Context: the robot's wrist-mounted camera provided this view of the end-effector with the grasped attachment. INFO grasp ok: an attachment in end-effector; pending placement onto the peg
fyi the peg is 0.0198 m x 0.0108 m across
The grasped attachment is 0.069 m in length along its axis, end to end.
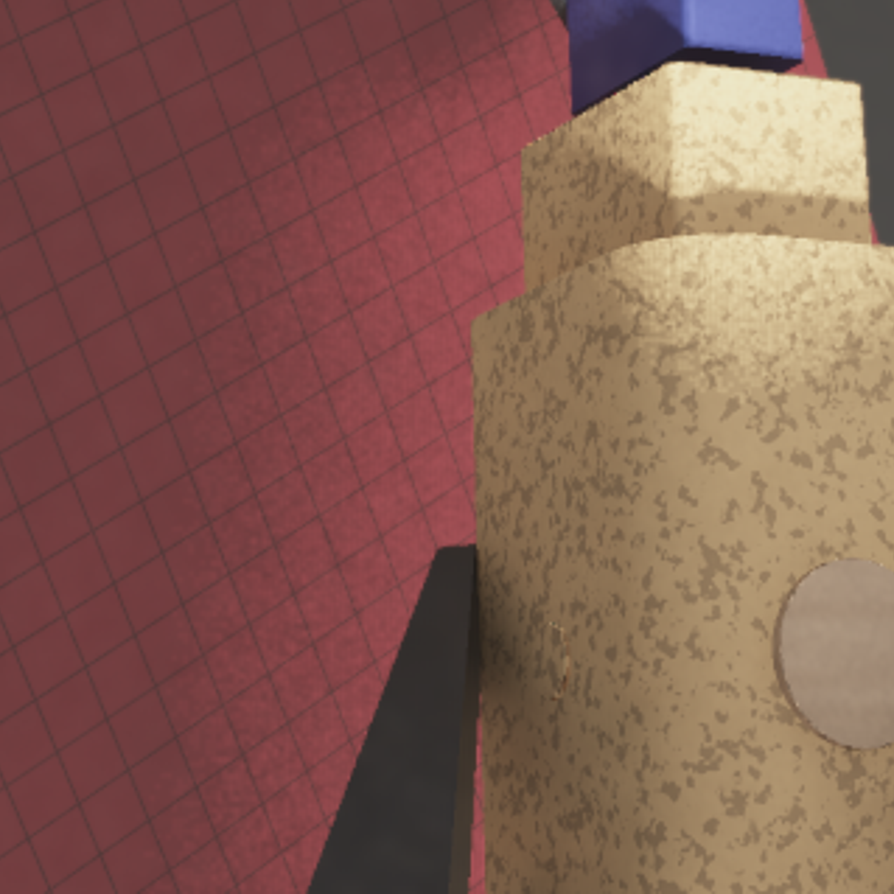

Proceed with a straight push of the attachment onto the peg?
Yes. It's lined up and straight, so guide it straight on.
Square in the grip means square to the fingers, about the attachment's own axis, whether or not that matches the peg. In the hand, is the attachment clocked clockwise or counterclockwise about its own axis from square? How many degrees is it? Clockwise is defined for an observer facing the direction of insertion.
Clockwise, 29°
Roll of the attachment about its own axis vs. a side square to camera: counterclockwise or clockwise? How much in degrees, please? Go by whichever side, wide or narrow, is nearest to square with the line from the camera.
Clockwise, 30°
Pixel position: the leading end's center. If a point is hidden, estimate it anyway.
[684, 117]
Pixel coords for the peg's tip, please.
[684, 88]
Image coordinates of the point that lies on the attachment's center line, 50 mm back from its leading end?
[719, 772]
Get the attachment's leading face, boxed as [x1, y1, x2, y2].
[514, 58, 866, 169]
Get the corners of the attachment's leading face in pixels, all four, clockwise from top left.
[514, 150], [671, 58], [866, 82], [696, 169]
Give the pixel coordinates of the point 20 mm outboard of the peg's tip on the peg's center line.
[698, 336]
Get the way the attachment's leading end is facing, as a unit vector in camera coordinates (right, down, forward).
[-0.04, -0.95, 0.31]
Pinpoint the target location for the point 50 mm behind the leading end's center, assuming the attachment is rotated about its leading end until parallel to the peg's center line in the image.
[721, 772]
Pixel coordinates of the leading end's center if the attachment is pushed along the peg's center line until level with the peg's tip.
[683, 87]
